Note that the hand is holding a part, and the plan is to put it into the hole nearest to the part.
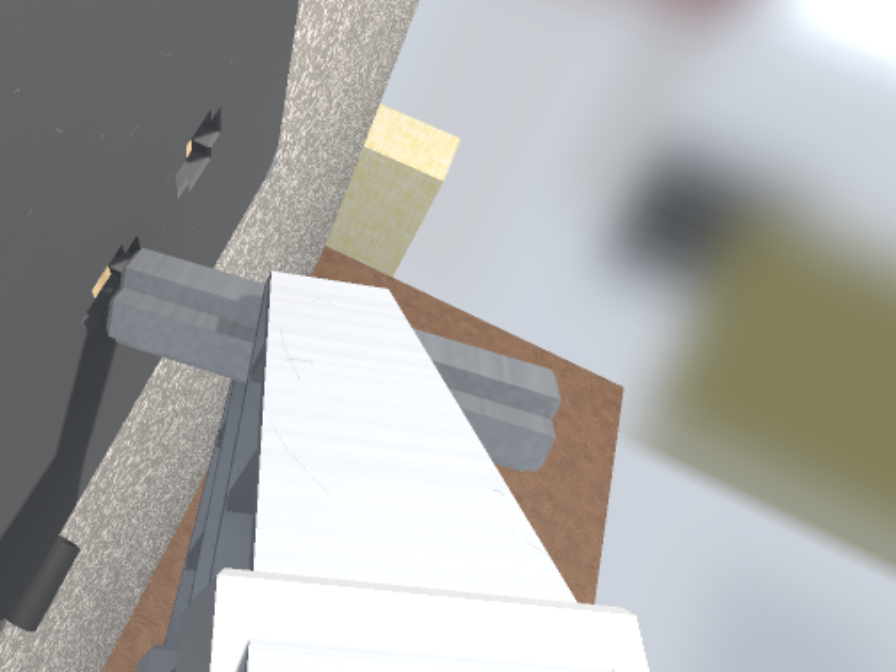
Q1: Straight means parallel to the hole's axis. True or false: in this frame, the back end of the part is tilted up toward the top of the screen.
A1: True
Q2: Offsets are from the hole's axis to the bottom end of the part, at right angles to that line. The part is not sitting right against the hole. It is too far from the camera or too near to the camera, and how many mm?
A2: Too far from the camera, by 2 mm.
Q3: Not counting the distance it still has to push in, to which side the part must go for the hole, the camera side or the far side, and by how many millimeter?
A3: To the camera side, 2 mm.
